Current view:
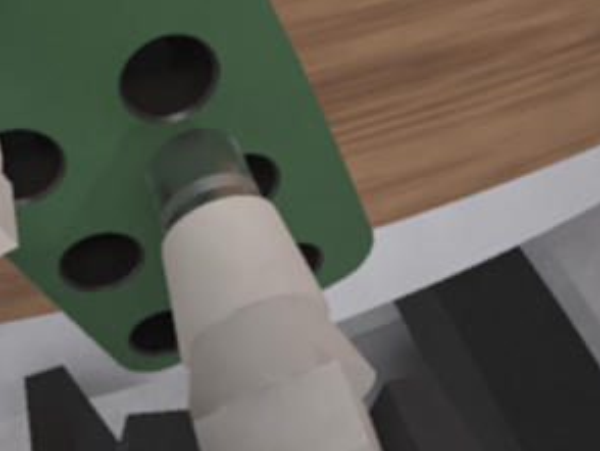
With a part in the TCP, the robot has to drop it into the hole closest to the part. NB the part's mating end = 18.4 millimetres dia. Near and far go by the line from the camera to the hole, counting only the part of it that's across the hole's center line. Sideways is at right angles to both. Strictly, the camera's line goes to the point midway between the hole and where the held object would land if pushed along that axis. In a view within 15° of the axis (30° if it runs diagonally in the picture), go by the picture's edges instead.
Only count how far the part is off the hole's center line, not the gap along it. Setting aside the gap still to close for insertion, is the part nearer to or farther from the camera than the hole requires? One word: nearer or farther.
farther
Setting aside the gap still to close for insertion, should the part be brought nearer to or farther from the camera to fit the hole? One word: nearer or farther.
nearer
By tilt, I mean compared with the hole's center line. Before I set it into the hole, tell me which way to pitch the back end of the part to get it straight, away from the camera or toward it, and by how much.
Toward the camera by 8°
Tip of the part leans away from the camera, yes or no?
No
